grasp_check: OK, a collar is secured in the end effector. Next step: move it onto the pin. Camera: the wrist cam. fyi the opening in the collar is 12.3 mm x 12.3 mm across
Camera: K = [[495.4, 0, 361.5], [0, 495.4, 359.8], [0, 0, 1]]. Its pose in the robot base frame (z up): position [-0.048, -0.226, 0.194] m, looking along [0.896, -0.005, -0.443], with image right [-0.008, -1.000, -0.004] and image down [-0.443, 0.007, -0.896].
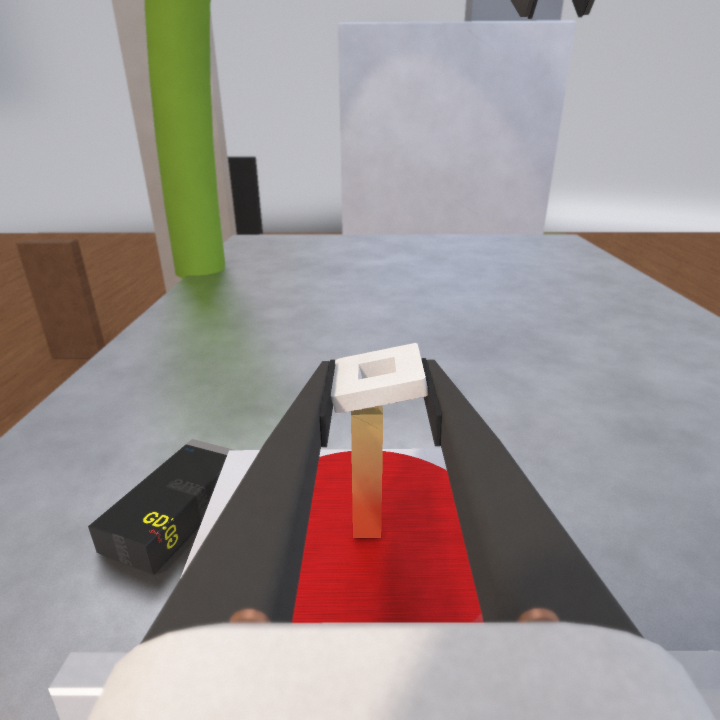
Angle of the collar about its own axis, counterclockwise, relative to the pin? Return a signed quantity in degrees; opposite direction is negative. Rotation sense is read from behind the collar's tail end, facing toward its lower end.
-1
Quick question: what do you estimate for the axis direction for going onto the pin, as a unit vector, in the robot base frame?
[0.00, 0.00, -1.00]
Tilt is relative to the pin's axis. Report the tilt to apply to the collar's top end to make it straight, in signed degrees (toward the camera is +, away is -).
+3°
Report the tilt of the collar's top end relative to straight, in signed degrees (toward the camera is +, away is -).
-3°
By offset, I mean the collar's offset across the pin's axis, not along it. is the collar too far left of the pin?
no
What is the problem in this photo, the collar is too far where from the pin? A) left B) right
B
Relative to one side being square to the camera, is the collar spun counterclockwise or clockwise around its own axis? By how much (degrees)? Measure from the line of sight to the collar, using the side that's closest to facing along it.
5 deg clockwise
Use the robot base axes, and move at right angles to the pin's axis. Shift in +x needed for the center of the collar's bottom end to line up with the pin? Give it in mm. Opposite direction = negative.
0.0
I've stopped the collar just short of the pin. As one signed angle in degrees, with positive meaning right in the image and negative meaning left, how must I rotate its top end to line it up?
13°
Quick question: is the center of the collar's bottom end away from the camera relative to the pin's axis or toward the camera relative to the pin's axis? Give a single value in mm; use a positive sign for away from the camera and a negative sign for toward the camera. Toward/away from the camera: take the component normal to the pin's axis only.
0.1
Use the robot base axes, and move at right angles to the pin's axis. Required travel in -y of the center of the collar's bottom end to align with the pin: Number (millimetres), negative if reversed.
-4.6
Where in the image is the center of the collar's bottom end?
[380, 384]
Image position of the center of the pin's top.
[366, 402]
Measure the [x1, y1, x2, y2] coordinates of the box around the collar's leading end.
[334, 358, 429, 414]
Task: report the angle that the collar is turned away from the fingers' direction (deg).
89
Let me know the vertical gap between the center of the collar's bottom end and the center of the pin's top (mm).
6.8
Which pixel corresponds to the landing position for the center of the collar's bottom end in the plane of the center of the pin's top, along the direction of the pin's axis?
[380, 402]
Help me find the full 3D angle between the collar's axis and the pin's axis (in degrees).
13
